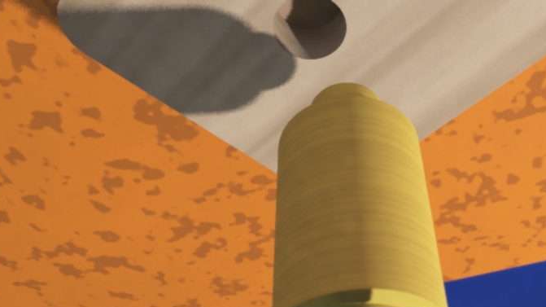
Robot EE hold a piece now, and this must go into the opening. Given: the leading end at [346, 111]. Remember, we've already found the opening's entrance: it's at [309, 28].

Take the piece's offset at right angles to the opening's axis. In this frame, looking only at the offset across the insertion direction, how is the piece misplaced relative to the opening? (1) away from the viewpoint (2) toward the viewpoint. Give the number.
1
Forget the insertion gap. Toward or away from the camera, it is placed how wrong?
Too far away from the camera
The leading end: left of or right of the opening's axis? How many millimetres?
6.3 mm right
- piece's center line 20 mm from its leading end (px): [351, 184]
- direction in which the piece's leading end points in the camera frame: [-0.06, -0.79, 0.61]
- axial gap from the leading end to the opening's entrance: 16.9 mm
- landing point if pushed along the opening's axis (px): [341, 59]
